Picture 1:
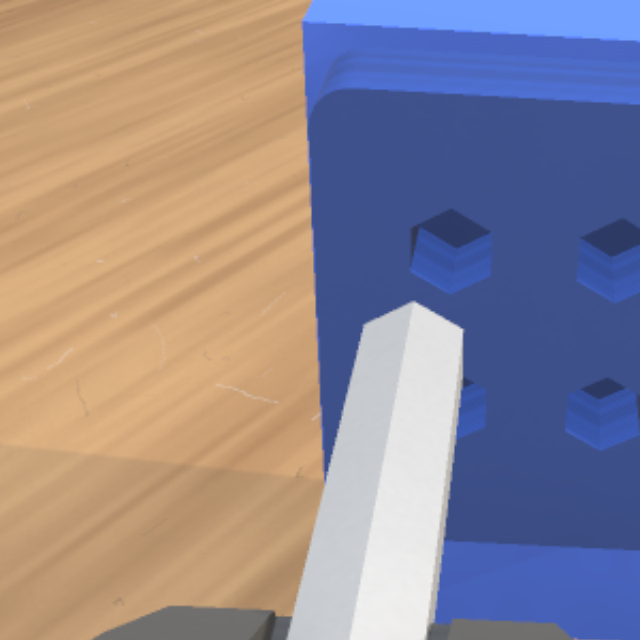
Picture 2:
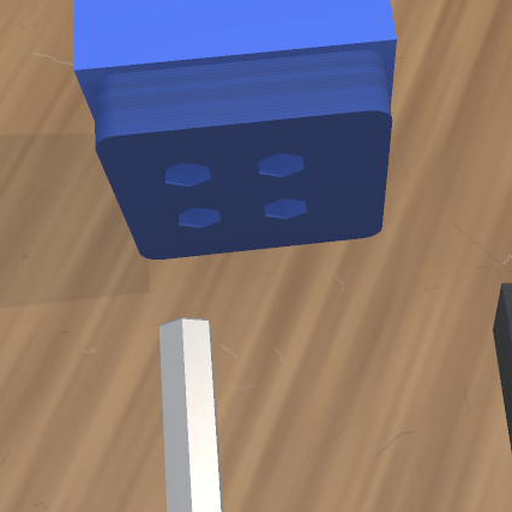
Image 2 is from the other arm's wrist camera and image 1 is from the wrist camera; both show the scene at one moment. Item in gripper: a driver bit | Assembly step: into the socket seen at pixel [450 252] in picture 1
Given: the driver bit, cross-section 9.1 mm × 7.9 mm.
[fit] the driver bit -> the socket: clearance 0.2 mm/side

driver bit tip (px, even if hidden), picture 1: (414, 348)
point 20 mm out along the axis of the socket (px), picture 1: (436, 348)
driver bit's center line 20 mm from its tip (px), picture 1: (389, 490)
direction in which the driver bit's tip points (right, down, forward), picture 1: [0.01, -0.59, 0.81]
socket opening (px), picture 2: (186, 174)
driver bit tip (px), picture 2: (185, 325)
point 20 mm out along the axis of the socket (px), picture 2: (192, 277)
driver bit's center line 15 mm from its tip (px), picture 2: (190, 415)
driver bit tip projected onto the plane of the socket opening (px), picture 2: (176, 160)
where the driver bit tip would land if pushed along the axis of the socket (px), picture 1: (441, 196)

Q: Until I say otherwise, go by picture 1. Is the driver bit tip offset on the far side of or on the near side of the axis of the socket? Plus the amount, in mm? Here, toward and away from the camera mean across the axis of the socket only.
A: 5.7 mm to the near side

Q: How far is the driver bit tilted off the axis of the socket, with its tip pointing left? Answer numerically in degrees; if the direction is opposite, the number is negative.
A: 0
